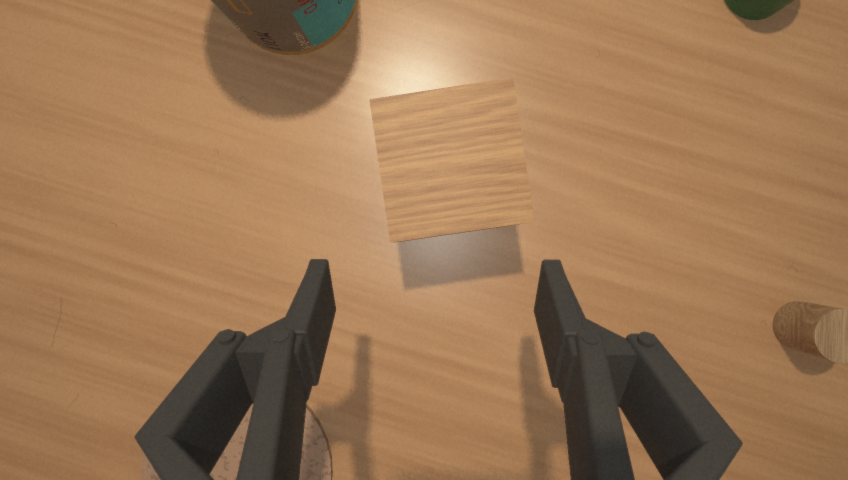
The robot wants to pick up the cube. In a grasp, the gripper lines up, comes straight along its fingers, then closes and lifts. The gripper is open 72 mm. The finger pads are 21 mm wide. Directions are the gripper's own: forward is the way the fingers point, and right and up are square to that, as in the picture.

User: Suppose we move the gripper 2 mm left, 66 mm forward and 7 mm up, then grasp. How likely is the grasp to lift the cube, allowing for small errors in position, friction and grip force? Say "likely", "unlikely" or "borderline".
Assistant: unlikely

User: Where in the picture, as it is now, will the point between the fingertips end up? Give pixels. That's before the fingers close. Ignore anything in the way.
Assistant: [429, 178]

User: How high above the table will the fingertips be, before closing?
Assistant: 41 mm
